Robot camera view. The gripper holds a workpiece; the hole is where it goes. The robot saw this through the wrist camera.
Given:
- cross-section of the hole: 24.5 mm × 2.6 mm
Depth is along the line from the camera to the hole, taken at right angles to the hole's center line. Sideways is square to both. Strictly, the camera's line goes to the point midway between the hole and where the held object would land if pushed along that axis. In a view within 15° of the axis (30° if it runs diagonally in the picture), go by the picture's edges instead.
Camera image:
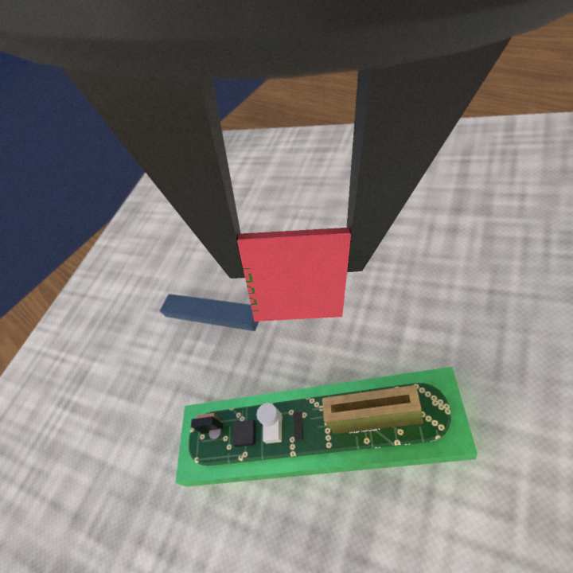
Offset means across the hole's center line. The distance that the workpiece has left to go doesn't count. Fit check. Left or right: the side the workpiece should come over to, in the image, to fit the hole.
Right
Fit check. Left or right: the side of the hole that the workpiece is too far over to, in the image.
Left
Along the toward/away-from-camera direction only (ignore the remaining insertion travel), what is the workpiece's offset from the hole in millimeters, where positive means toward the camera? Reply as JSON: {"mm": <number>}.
{"mm": -18}
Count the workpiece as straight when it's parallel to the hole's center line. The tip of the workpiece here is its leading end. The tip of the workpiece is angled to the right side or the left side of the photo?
It is angled to the left side.
